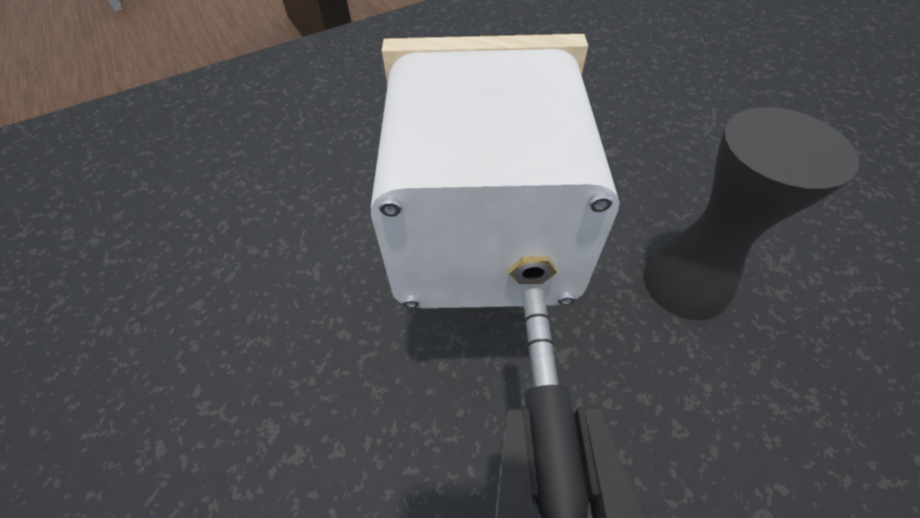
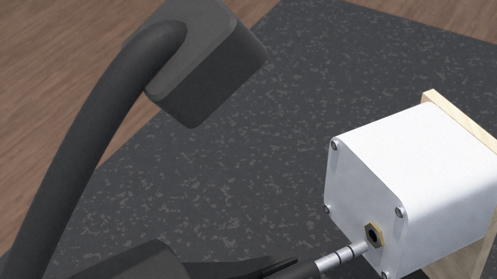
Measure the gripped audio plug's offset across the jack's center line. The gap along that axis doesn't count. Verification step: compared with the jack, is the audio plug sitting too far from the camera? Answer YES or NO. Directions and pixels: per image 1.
YES
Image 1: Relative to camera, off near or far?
Far
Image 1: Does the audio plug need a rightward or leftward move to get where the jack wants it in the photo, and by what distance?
Rightward, 0.7 mm
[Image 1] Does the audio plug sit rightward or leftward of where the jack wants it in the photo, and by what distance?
Leftward, 0.7 mm
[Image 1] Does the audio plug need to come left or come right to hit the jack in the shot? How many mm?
Right, 0.7 mm
